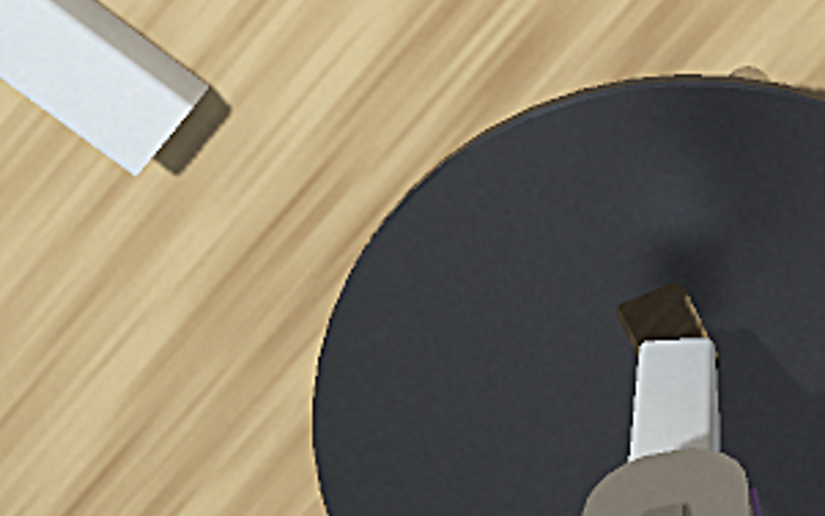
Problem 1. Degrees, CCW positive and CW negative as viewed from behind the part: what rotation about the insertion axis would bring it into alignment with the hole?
20.8°
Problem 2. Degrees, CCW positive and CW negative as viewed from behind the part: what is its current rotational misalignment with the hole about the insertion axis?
-20.8°
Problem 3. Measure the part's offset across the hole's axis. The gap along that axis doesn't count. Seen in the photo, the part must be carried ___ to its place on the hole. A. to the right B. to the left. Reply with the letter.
B
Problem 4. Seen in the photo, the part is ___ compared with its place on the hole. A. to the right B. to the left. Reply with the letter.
A
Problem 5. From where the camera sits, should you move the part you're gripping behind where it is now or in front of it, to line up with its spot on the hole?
Behind
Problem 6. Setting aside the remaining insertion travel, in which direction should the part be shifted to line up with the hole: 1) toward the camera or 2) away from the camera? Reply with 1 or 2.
2
